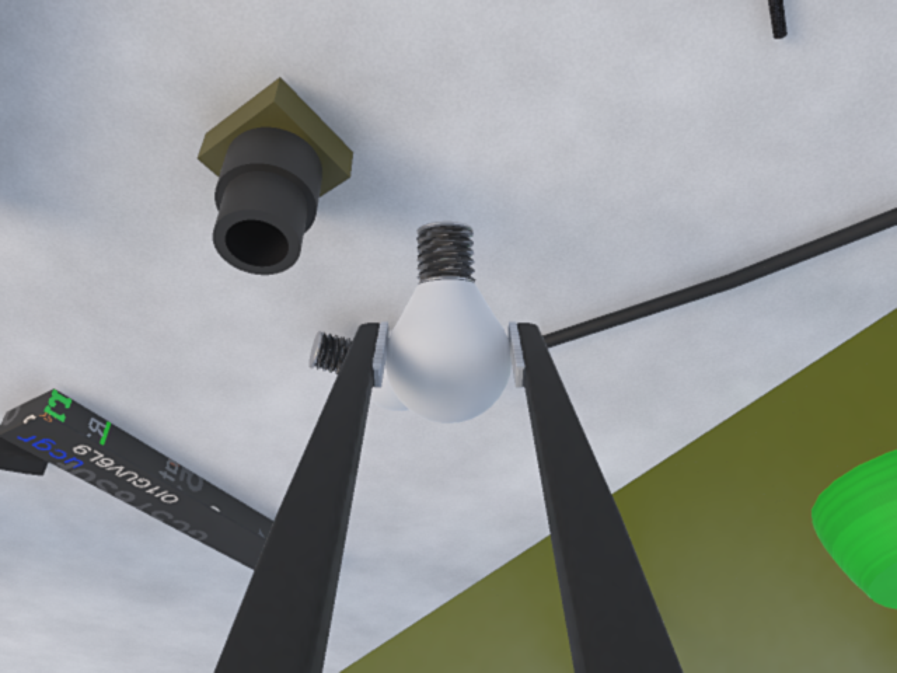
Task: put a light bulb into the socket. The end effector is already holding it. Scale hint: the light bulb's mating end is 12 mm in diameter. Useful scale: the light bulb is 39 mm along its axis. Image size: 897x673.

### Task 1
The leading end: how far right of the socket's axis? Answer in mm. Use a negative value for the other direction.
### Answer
38.2

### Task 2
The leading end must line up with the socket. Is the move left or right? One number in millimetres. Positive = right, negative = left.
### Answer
-38.2

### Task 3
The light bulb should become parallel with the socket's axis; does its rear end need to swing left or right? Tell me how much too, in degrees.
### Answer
Left, 6.5°

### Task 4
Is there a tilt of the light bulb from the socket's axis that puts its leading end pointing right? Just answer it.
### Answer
No

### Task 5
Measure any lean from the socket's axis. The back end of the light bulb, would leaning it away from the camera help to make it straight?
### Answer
No

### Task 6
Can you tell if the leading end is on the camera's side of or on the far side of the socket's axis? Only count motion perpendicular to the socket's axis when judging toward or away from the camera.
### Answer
Camera's side

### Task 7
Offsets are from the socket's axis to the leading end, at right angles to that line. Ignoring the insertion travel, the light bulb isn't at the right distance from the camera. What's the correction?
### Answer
Move it farther from the camera.
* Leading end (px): (444, 229)
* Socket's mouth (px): (257, 243)
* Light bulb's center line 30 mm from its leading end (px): (448, 375)
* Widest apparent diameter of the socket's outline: 65 px
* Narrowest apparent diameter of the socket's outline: 46 px
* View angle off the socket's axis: 43.2°
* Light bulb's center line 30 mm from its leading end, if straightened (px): (446, 339)
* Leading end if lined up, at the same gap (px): (254, 253)
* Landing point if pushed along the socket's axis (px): (444, 219)
